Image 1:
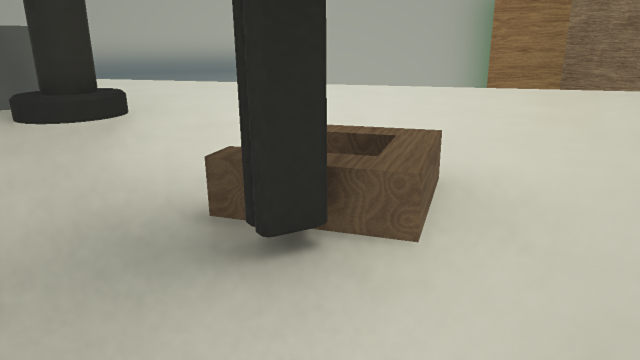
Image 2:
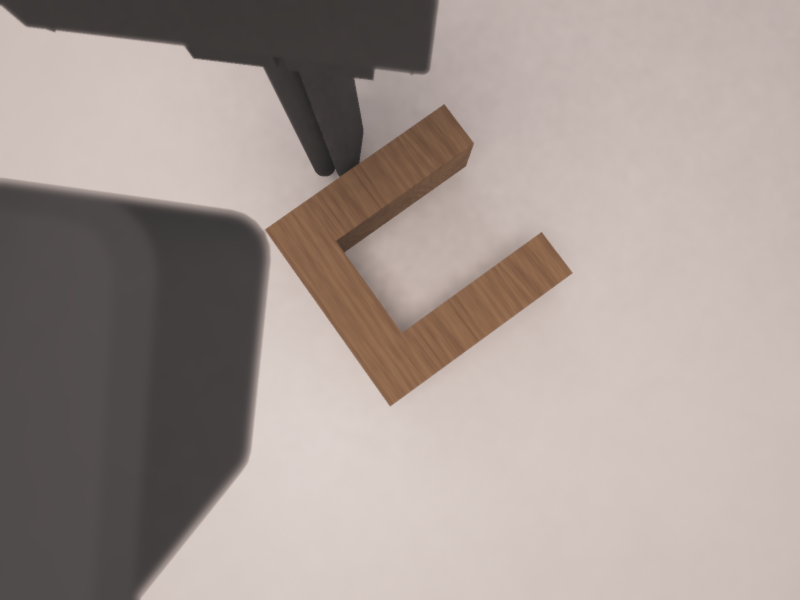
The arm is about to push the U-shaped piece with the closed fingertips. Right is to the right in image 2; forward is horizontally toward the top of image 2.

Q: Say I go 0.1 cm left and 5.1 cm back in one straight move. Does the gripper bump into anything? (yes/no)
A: yes
